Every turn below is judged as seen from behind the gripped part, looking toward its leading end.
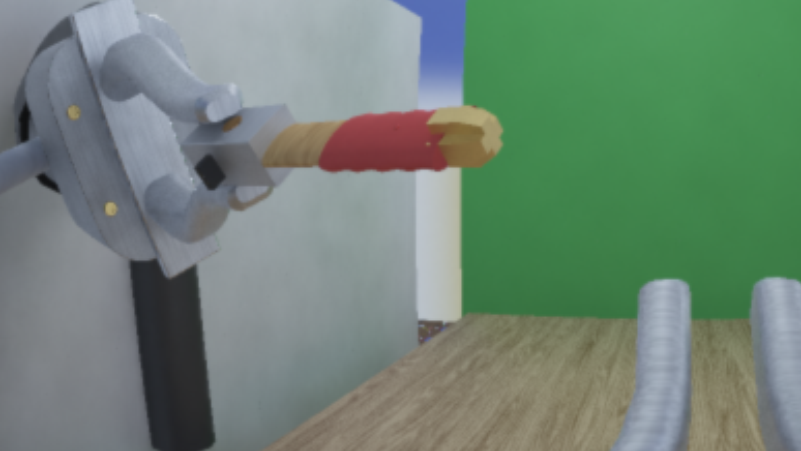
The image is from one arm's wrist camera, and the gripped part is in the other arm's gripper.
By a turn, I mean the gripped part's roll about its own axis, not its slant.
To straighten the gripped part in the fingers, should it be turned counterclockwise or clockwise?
Counterclockwise
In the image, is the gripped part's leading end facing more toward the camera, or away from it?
Toward
